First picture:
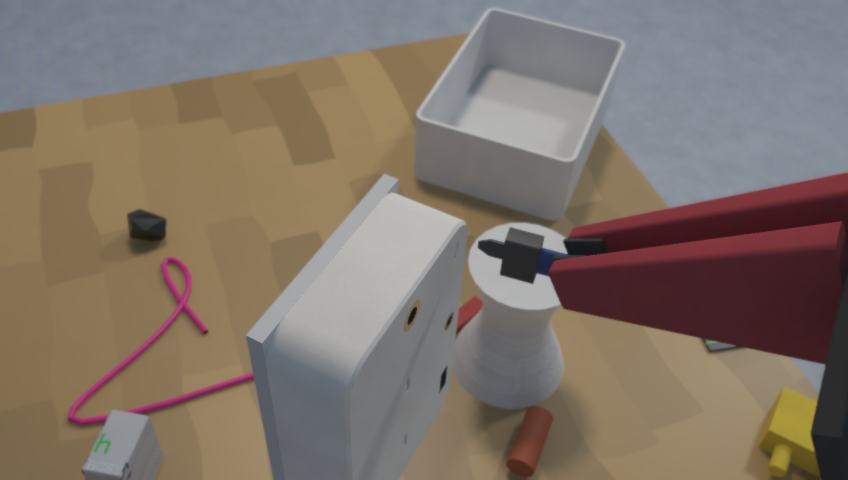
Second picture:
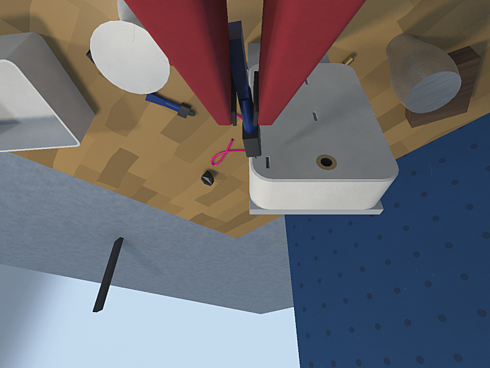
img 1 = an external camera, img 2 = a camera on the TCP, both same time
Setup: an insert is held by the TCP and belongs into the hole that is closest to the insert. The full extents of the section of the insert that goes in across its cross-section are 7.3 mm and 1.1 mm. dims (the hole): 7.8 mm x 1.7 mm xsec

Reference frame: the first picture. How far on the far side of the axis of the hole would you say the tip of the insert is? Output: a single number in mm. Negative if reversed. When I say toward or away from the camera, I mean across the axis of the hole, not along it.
4.1
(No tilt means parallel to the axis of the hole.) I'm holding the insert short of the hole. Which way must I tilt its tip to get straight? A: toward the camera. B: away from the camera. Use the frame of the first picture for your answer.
B
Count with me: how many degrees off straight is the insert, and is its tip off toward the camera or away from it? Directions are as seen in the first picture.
6 degrees, toward the camera.
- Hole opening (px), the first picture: (456, 251)
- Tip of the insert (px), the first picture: (478, 244)
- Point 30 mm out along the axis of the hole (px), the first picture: (541, 286)
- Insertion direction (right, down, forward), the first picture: [-0.88, -0.36, 0.30]
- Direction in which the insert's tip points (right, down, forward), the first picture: [-0.95, -0.25, 0.20]
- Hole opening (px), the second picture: (267, 162)
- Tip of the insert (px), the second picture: (255, 156)
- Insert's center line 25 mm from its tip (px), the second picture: (248, 117)
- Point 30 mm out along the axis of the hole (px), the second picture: (272, 116)
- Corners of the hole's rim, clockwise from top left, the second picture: (265, 156), (269, 156), (269, 167), (266, 167)
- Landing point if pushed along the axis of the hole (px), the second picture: (255, 162)
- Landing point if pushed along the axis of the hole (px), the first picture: (464, 239)
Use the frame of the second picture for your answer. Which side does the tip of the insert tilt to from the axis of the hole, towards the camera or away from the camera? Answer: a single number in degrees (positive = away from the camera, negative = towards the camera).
1
